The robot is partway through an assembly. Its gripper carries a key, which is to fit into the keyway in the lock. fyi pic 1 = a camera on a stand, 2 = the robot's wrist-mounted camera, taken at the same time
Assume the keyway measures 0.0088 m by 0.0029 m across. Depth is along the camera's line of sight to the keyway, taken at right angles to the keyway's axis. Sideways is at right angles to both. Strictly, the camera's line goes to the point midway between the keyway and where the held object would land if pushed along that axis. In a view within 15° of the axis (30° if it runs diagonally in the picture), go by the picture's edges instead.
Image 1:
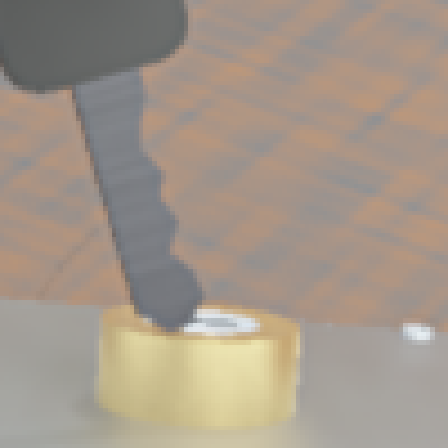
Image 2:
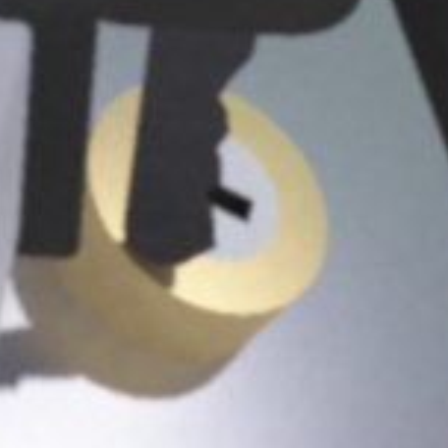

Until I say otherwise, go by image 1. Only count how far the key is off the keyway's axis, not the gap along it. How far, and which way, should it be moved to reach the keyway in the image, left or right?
2.8 mm right

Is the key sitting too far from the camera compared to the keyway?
No

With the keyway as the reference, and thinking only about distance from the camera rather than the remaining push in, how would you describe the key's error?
Closer to the camera than the target

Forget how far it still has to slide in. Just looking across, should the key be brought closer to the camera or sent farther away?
farther away

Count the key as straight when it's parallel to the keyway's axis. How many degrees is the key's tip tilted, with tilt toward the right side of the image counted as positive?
20°

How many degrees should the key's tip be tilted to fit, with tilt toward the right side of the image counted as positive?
-20°

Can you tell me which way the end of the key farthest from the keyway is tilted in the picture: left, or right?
Left

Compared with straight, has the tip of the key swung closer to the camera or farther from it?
closer

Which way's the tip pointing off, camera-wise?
Toward the camera.
